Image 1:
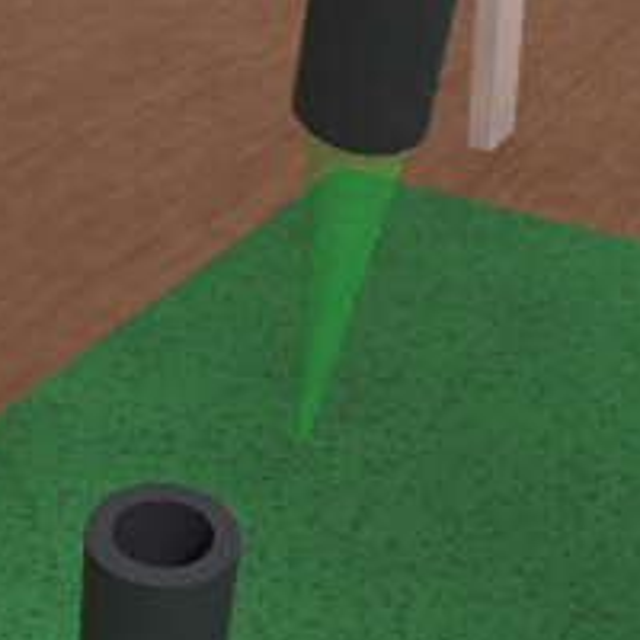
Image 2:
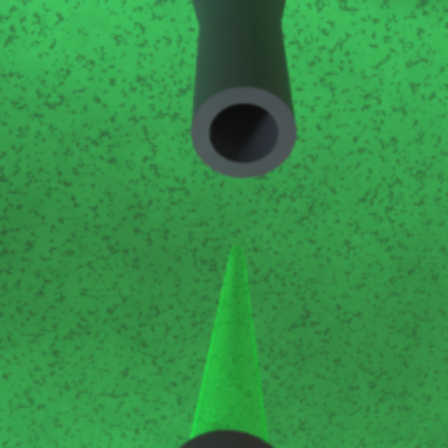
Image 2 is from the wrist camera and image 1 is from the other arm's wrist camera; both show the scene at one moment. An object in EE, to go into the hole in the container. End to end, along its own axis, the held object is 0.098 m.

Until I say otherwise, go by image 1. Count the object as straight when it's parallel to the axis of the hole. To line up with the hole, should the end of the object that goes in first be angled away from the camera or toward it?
toward
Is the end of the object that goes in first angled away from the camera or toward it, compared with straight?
away
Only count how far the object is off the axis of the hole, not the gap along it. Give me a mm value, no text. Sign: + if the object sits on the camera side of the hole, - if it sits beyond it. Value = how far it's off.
-13.9
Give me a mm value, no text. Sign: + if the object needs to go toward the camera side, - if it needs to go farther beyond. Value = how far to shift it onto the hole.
13.9
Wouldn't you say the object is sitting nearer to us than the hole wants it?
No
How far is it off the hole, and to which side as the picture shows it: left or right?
15.2 mm to the right
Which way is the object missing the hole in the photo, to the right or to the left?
It's missing it to the right.
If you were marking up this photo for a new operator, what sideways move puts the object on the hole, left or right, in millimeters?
Left, 15.2 mm
